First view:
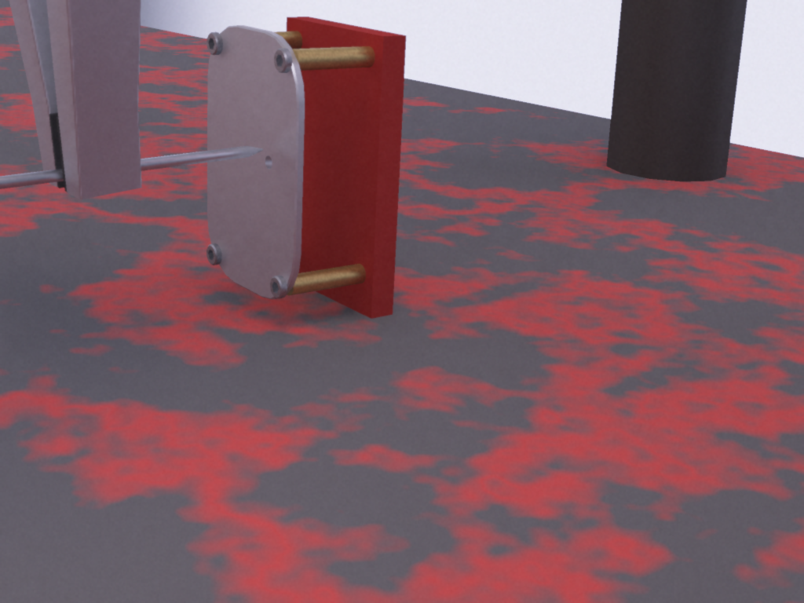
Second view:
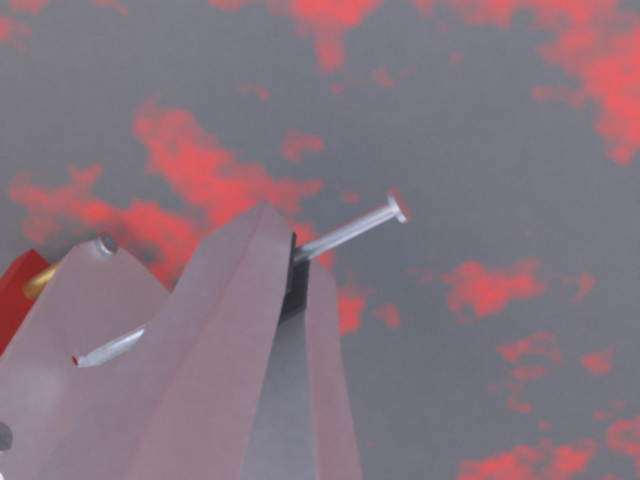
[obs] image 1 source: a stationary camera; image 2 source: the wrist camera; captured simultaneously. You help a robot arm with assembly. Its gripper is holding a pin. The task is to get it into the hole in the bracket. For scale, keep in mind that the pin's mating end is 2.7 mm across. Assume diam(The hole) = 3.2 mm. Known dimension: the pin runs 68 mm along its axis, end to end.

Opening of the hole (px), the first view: (268,162)
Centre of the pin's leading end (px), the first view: (262,149)
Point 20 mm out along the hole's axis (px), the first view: (194,169)
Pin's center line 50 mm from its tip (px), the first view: (58,175)
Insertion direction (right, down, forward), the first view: [0.80, -0.15, 0.58]
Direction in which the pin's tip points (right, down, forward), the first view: [0.83, -0.18, 0.53]
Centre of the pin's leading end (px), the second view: (78,366)
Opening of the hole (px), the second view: (78,359)
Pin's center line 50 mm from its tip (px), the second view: (303,252)
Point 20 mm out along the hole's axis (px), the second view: (155,316)
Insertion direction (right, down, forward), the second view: [-0.81, 0.44, 0.40]
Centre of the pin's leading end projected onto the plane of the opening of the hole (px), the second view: (71,370)
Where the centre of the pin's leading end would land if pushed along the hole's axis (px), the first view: (269,149)

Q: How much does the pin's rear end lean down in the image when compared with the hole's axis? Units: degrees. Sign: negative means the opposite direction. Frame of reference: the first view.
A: +2

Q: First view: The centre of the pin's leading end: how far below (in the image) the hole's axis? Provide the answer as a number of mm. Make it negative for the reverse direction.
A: -3

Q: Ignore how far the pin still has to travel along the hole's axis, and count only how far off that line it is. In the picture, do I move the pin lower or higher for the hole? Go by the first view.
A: Move it lower in the picture.

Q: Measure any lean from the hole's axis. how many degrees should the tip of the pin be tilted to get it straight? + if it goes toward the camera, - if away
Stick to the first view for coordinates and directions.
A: -4°

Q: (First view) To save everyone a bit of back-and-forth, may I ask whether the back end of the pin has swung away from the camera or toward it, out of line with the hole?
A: Away

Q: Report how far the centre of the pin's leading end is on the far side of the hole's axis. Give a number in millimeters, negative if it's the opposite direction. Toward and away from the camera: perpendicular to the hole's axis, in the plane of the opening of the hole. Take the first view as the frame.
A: -1

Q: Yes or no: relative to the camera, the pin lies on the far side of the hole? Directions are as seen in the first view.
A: No
